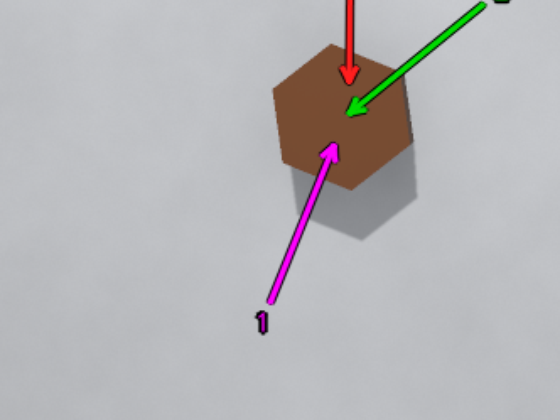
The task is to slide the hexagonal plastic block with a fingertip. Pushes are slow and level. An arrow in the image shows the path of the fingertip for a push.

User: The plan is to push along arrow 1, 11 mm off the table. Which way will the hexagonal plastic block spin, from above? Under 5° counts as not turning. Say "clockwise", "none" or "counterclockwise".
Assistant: none
